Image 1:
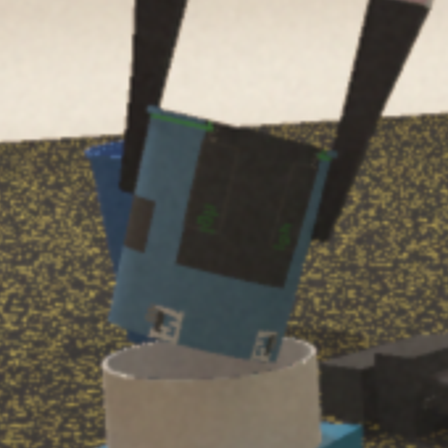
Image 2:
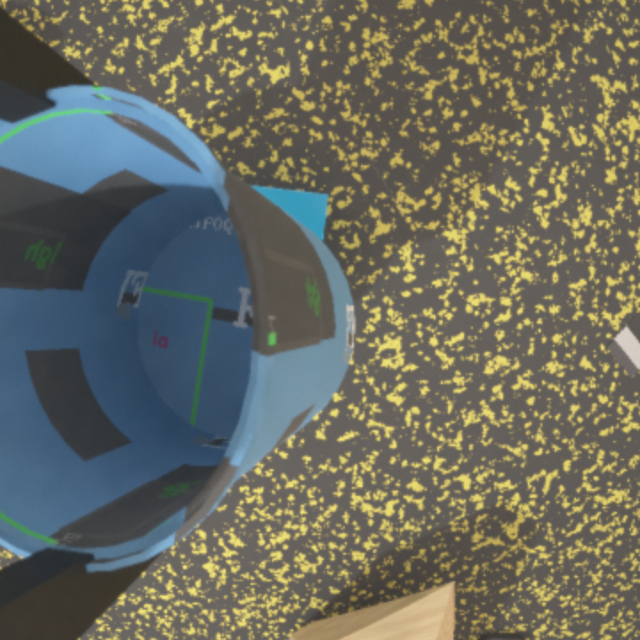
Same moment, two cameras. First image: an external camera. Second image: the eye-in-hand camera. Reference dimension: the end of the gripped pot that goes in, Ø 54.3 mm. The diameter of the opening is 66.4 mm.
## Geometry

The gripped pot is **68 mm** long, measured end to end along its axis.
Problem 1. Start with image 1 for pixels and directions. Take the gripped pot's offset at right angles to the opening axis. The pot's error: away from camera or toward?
Toward the camera.
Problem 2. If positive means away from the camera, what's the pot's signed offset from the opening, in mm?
-20.0 mm
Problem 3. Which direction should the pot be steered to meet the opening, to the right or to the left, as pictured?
It should be steered to the right.
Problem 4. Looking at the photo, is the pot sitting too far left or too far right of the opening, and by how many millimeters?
Too far left, 4.9 mm
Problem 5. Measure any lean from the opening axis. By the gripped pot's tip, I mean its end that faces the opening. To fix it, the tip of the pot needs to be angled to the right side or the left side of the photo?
It needs to be angled to the right side.
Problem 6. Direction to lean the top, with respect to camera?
Toward the camera.
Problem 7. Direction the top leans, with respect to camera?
Away from the camera.
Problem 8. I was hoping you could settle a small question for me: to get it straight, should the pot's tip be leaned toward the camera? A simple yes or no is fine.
No
